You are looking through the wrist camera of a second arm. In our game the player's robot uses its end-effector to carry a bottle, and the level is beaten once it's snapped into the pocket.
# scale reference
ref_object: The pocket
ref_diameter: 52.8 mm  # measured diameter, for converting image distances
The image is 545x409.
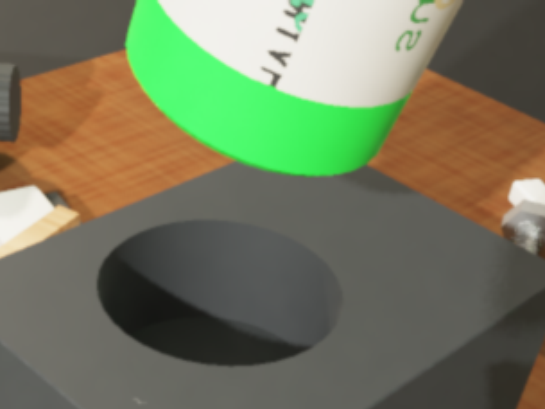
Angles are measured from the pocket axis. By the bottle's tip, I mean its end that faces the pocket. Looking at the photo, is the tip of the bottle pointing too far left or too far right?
It's pointing too far left.

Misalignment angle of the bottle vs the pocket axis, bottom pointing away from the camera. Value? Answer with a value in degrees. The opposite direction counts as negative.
+6.4

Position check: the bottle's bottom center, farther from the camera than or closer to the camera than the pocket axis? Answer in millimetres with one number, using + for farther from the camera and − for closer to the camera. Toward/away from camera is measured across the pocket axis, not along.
0

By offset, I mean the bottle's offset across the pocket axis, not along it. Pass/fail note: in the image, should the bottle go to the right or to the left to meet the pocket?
To the left

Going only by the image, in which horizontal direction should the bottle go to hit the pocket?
Leftward
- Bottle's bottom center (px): (256, 91)
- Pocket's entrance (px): (220, 286)
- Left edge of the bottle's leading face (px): (136, 48)
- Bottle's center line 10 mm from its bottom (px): (276, 43)
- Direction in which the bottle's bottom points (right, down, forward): [-0.33, 0.59, 0.74]
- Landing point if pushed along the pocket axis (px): (234, 288)
